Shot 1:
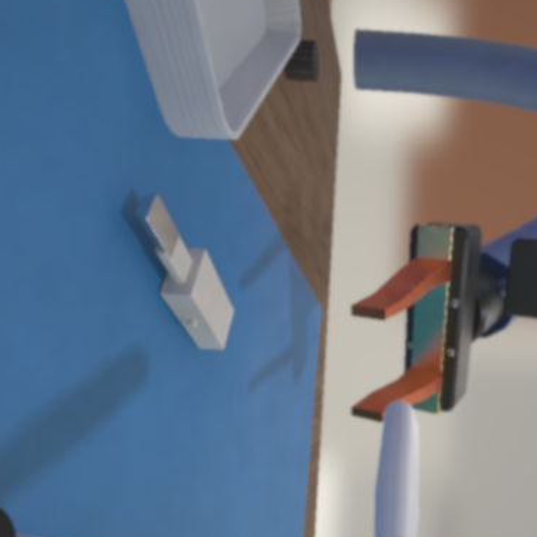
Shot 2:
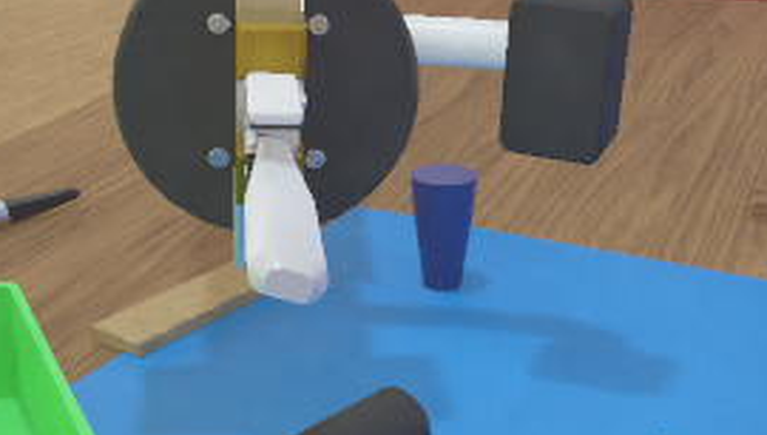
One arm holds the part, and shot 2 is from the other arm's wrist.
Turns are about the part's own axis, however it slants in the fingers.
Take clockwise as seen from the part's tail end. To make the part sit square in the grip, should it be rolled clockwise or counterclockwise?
Clockwise
